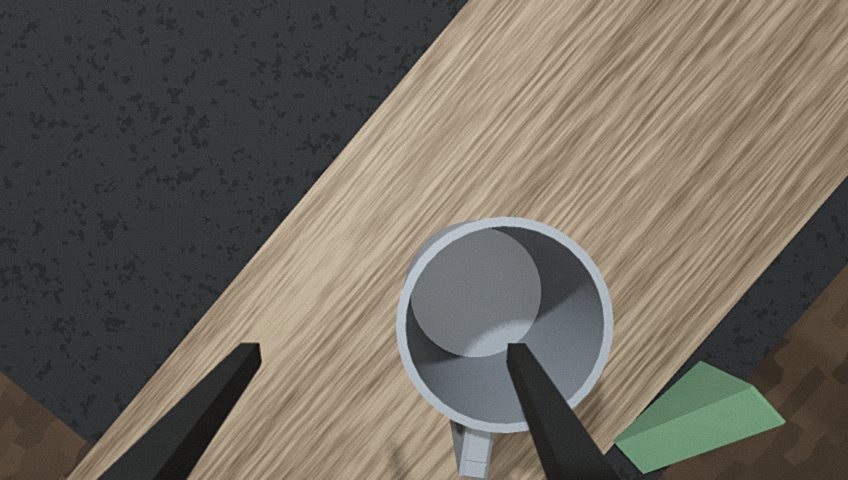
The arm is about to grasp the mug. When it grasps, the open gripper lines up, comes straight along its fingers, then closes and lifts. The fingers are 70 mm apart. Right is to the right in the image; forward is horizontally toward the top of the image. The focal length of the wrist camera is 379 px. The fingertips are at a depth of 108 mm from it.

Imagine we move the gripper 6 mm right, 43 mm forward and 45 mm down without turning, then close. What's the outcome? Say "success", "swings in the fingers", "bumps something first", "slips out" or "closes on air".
bumps something first

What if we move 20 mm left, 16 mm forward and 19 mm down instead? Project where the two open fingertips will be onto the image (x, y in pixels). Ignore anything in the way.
(222, 284) and (434, 285)

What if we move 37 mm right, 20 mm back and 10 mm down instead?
(392, 404) and (615, 404)
